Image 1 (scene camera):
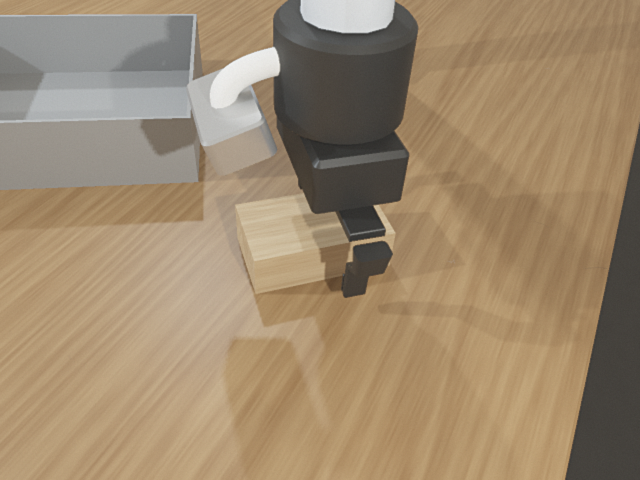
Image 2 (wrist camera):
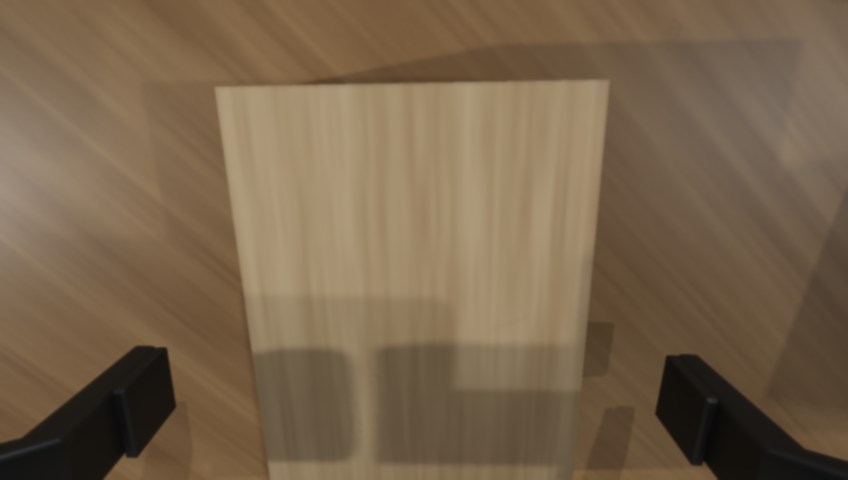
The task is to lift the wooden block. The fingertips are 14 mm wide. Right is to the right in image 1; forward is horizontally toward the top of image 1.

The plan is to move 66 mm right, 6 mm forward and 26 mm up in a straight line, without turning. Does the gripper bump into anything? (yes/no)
no
